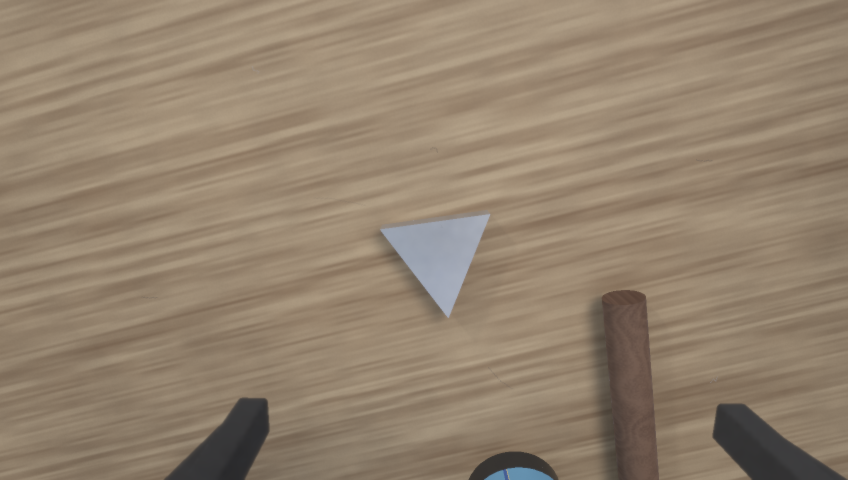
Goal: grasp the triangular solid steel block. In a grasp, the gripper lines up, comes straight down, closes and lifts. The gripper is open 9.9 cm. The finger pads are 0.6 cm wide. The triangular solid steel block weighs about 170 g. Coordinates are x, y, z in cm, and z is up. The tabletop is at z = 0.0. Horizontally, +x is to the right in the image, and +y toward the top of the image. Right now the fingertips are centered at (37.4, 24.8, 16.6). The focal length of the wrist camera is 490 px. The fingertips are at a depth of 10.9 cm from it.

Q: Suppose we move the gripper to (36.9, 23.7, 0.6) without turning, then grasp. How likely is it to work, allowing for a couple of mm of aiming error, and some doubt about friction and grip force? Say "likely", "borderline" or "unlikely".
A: borderline

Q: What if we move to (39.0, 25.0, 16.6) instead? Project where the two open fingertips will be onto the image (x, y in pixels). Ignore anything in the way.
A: (340, 404) and (786, 410)

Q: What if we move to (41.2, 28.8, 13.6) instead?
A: (438, 213) and (813, 217)
